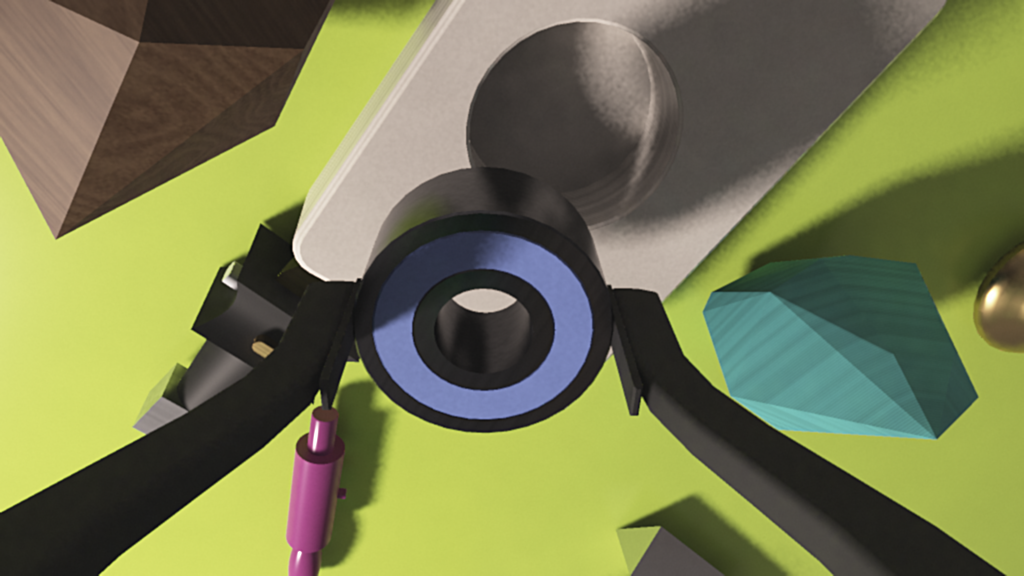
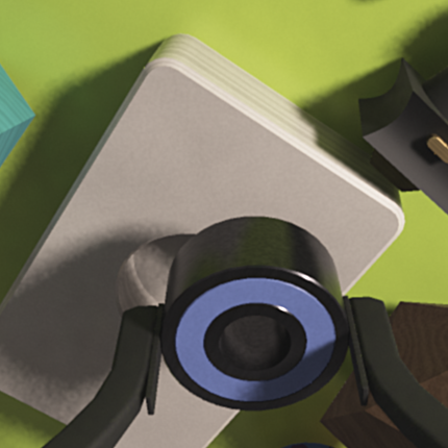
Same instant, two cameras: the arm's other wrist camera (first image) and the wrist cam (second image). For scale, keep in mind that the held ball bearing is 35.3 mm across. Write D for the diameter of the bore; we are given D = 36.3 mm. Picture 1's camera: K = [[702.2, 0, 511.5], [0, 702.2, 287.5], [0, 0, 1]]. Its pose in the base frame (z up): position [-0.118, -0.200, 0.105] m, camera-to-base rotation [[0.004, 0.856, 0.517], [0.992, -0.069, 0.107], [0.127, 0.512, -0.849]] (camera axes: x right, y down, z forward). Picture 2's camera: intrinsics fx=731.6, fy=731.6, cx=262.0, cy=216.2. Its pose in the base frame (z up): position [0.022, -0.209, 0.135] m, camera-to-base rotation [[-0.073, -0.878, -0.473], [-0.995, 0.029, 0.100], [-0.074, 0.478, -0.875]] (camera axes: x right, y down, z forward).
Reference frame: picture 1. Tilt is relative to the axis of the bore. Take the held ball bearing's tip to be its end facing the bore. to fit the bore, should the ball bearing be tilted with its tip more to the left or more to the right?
left

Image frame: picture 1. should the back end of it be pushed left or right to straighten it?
right

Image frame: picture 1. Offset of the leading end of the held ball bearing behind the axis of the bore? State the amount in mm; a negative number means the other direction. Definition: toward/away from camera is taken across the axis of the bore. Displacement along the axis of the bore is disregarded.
8.9

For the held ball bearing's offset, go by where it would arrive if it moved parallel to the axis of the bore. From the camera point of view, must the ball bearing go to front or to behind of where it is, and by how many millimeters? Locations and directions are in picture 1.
To front, 8.9 mm

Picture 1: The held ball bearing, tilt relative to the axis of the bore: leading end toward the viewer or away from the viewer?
away

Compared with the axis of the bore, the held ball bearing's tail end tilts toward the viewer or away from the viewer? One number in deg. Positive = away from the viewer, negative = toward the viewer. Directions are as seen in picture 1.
-5
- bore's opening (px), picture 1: (576, 134)
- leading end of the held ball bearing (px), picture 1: (485, 275)
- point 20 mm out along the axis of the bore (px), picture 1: (604, 179)
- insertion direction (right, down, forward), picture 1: [-0.13, -0.51, 0.85]
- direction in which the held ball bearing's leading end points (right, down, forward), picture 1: [-0.02, -0.47, 0.88]
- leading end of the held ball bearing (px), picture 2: (253, 289)
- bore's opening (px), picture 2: (191, 300)
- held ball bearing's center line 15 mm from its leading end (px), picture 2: (254, 337)
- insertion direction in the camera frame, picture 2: [0.07, -0.48, 0.88]
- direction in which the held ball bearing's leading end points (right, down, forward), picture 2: [-0.03, -0.52, 0.86]
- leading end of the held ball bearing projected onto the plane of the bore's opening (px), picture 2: (260, 243)
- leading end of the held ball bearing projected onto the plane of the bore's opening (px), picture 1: (475, 223)
